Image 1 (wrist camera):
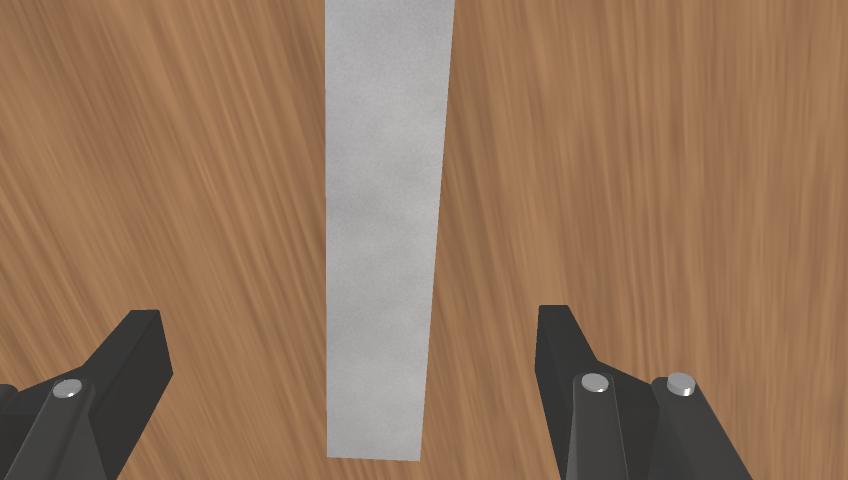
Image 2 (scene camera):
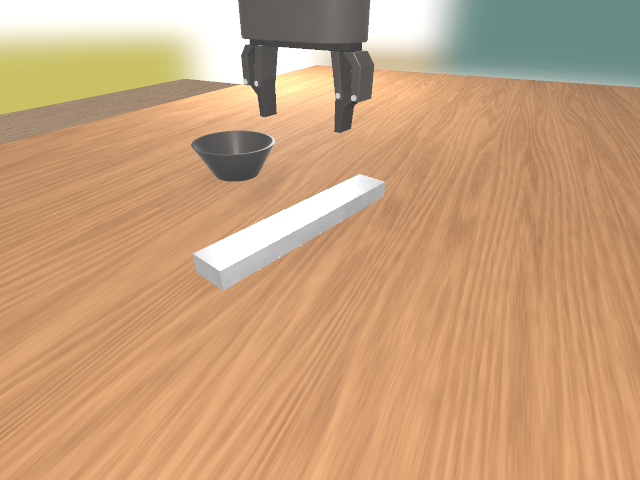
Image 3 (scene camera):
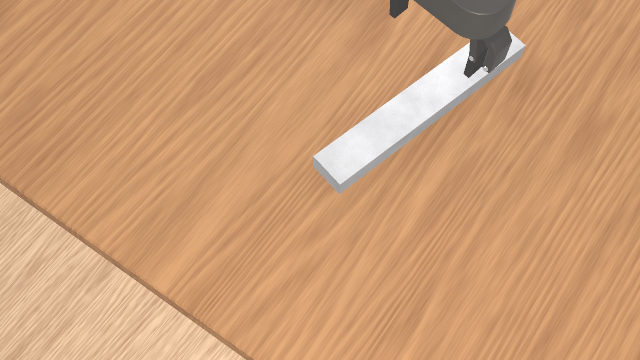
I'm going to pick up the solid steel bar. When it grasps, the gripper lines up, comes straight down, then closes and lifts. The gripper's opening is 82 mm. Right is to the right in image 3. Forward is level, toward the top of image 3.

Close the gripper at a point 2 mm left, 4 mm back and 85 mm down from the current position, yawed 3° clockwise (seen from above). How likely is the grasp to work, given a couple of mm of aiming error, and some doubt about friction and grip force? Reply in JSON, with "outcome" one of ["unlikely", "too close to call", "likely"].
{"outcome": "unlikely"}
